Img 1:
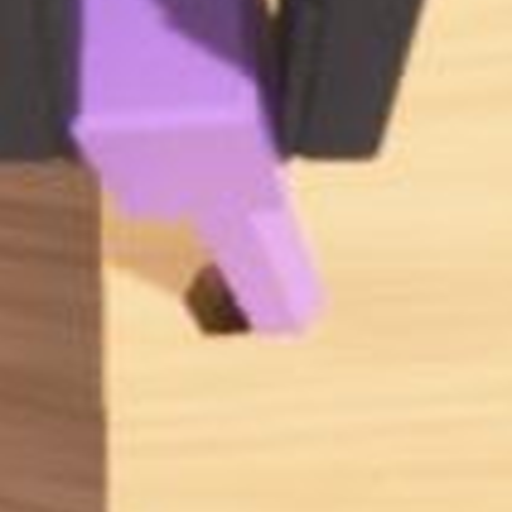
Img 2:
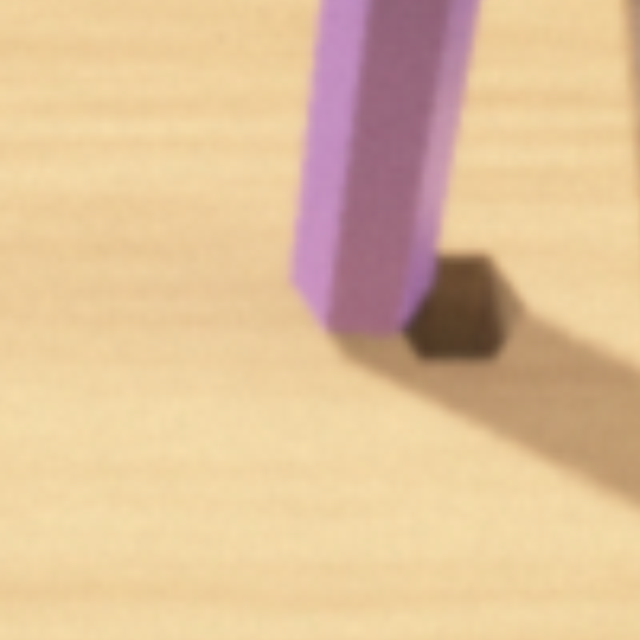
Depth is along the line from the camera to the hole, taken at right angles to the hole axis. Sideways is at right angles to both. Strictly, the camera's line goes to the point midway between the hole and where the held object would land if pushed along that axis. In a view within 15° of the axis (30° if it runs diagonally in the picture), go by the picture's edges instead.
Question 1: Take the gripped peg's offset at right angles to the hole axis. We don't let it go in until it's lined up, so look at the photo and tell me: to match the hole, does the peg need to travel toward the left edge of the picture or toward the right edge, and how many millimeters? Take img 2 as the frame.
Toward the right edge, 6.7 mm
